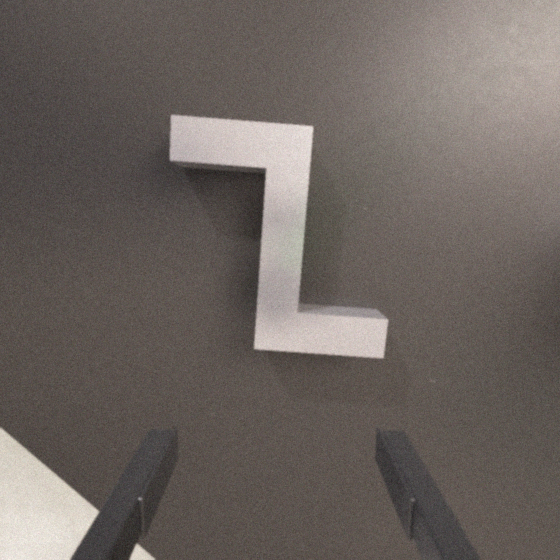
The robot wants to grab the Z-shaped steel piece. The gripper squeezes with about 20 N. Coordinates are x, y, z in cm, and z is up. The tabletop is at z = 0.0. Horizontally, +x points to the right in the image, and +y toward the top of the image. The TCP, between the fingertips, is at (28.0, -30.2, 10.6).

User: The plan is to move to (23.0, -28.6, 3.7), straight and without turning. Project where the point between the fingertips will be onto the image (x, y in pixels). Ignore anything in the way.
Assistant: (173, 330)

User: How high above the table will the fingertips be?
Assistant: 3.7 cm

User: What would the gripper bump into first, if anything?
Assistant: Nothing
